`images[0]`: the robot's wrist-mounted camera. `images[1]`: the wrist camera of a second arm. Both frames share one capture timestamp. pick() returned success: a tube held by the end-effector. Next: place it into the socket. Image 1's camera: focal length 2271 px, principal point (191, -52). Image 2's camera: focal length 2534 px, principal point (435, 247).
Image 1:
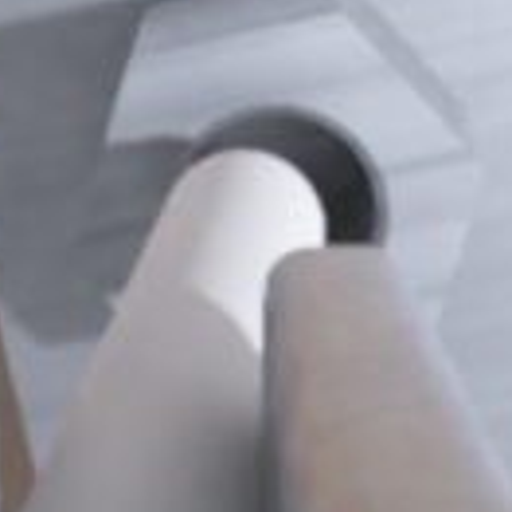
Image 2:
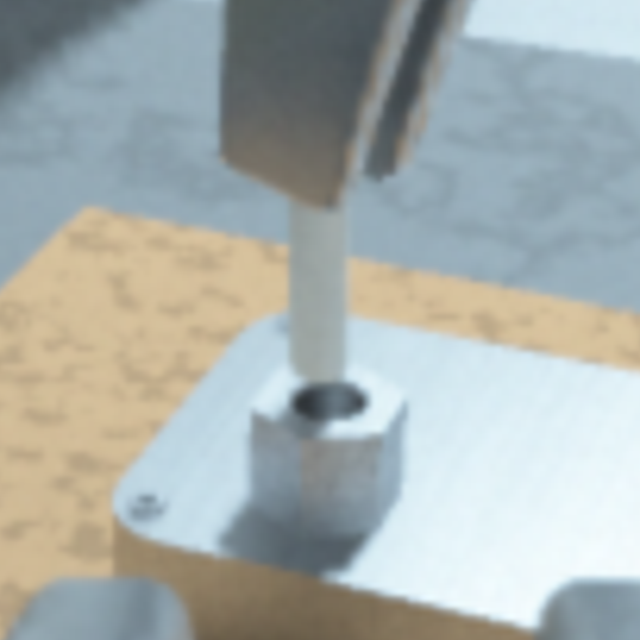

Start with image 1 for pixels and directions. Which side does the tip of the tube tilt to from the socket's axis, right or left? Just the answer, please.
Right
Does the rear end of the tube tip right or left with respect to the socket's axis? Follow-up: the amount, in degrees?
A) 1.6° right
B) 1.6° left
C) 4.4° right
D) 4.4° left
D
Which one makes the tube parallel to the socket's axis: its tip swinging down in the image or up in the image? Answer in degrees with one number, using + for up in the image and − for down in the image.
-0.9
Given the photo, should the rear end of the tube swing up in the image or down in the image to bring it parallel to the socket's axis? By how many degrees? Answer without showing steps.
0.9° up
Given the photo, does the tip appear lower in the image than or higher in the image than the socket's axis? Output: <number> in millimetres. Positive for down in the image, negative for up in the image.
-0.7
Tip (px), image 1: (242, 229)
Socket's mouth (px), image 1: (276, 215)
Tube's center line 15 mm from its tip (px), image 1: (204, 347)
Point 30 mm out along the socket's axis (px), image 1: (277, 465)
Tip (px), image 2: (318, 367)
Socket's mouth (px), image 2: (329, 400)
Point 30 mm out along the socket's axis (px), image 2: (336, 170)
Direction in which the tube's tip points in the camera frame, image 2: [-0.02, 0.85, 0.53]
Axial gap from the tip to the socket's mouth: 4.9 mm
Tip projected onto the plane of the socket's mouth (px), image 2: (317, 403)
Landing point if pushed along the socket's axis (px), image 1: (244, 199)
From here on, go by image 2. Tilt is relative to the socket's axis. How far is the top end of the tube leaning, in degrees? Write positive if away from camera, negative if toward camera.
-4.2°
